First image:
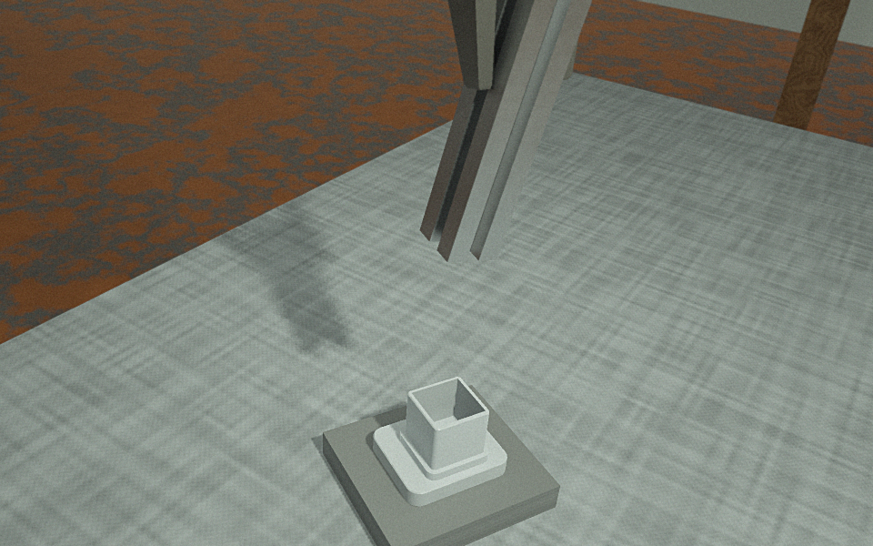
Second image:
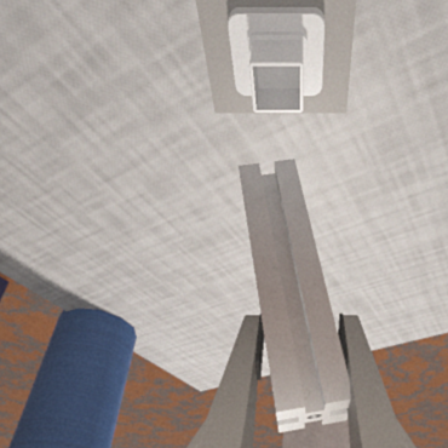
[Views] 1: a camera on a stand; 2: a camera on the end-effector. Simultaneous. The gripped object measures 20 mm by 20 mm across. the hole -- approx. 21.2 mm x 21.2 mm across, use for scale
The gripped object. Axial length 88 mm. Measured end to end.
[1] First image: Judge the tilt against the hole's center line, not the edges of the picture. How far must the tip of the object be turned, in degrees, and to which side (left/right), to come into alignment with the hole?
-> 11 degrees, right
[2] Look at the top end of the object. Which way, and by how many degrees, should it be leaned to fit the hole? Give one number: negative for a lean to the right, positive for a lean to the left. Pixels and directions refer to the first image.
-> +11°
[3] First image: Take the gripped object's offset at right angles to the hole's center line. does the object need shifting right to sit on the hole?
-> yes
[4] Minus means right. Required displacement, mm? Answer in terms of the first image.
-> -2 mm
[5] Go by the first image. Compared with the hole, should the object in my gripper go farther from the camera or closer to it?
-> It should go closer to the camera.
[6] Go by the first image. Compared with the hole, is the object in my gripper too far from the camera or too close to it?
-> It's too far from the camera.
